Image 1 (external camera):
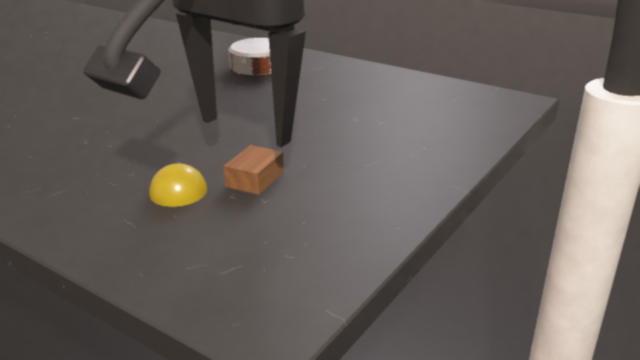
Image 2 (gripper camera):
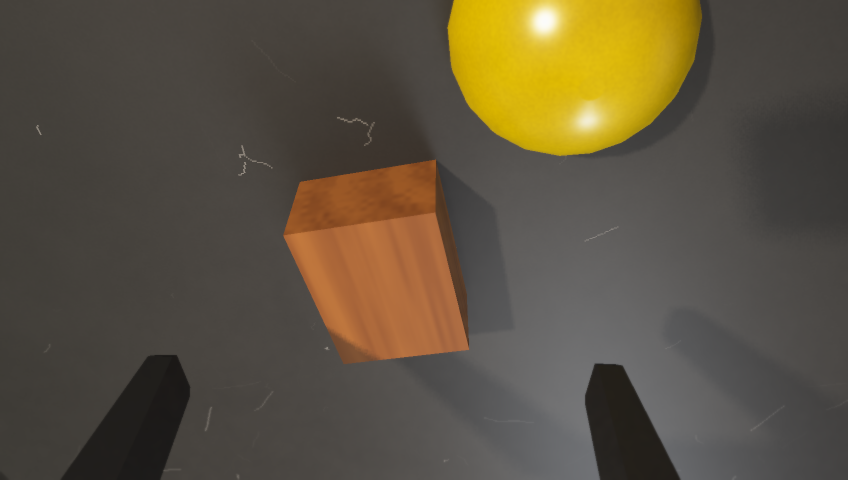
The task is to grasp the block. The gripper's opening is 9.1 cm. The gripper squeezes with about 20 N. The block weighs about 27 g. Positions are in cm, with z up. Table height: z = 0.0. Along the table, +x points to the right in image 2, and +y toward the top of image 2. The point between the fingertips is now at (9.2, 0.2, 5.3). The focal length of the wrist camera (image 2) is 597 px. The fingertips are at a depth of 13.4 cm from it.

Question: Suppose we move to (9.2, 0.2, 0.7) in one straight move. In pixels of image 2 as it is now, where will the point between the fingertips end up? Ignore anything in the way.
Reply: (397, 241)

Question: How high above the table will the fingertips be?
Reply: 0.7 cm

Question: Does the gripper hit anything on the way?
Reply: No.
